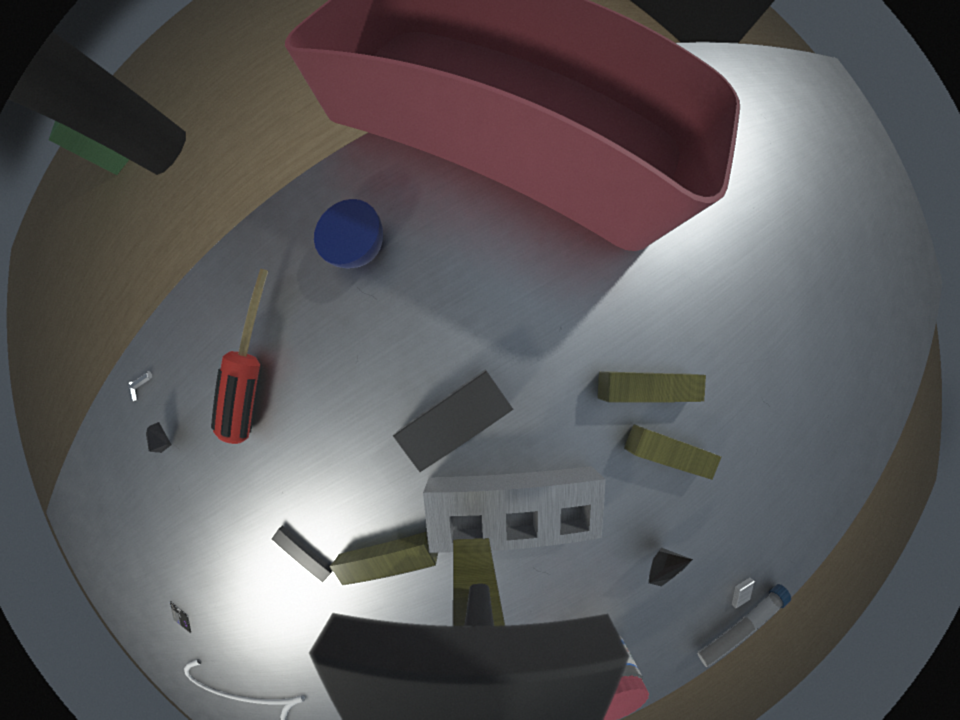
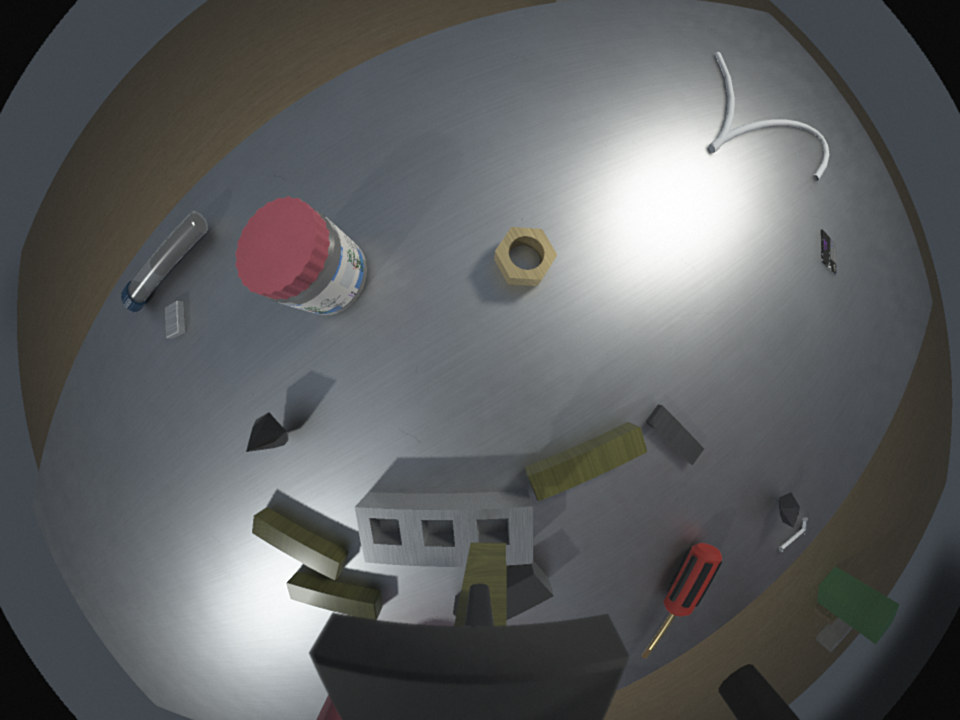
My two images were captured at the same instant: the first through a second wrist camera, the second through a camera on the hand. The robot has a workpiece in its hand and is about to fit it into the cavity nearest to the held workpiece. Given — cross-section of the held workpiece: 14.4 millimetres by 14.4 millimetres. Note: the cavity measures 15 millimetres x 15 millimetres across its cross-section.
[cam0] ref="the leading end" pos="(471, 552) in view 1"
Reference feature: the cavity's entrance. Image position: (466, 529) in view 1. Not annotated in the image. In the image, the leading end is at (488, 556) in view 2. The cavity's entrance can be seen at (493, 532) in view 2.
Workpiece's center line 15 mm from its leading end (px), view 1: (473, 573)
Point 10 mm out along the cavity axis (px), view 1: (465, 540)
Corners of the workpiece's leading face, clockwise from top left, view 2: (472, 543), (504, 543), (504, 568), (473, 568)
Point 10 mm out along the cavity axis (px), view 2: (493, 543)
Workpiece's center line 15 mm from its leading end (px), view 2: (486, 576)
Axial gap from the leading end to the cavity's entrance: 20.5 mm
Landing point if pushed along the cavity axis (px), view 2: (488, 533)
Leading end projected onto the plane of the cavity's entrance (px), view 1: (471, 529)
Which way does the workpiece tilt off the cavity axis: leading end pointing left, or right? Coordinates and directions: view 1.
Left
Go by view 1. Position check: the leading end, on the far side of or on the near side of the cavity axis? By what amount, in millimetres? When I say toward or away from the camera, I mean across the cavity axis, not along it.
0.4 mm to the near side
